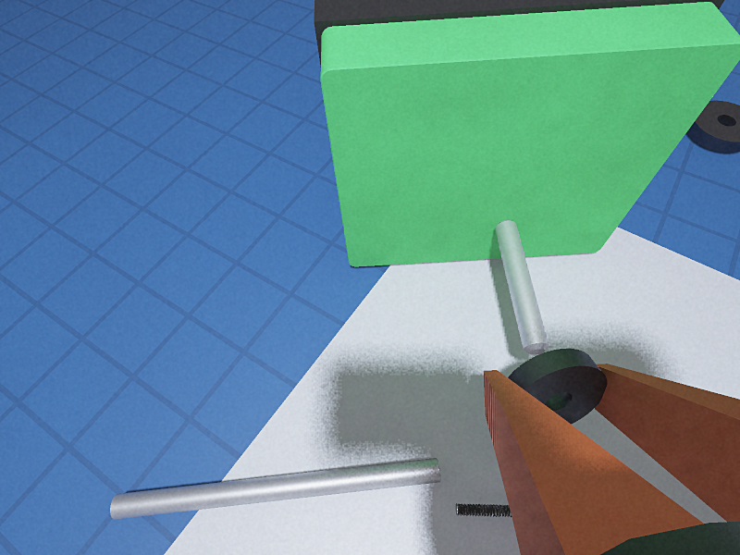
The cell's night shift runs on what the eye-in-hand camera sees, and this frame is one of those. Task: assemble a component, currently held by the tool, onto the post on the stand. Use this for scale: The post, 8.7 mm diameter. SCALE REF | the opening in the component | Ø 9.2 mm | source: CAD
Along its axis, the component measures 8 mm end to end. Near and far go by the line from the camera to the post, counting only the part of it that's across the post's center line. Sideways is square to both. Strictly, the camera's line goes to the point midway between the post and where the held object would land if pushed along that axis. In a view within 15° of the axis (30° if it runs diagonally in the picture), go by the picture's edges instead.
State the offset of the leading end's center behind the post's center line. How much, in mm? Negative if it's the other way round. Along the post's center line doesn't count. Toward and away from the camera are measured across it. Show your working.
Leading end at (546, 383), post at (537, 351)
Gap along the axis ≈ 11.1 mm
Pushed straight on, it lands at (538, 352)
Its miss has a component of 0.5 px away from the viewer
Scale that way ≈ 0.94 px/mm
Offset = 0.5 / 0.94 = 0.5 mm
So: 0.5
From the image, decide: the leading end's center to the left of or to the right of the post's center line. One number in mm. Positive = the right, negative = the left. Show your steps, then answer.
Leading end at (546, 383), post at (537, 351)
Gap along the axis ≈ 11.1 mm
Pushed straight on, it lands at (538, 352)
Its miss has a component of 1.1 px to the right
Scale that way ≈ 3.02 px/mm
Offset = 1.1 / 3.02 = 0.4 mm
So: 0.4
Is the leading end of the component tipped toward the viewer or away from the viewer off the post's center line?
away
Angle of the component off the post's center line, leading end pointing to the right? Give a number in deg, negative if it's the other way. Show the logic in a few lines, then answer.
Leading end at (546, 383)
10 mm back along its center line: (562, 407)
If it were straight, that would be at (553, 413)
The difference has a component of 9.3 px to the right
At about 3.3 px/mm, that's 9.3 / 3.3 = 2.8 mm
Its tail end leans asin(2.8 / 10) = 16° that way, so its leading end points to the left
So: -16
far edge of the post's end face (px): (537, 354)
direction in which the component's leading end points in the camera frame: [-0.18, -0.58, 0.80]
